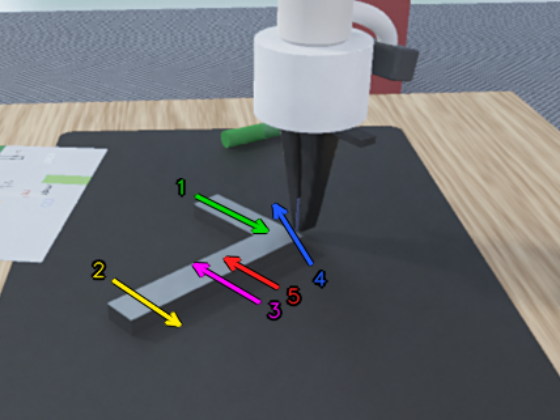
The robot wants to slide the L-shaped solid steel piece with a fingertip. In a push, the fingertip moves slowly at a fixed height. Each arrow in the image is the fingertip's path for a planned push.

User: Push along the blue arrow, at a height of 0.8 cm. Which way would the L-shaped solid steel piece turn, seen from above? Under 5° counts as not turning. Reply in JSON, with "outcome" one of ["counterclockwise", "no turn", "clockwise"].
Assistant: {"outcome": "counterclockwise"}
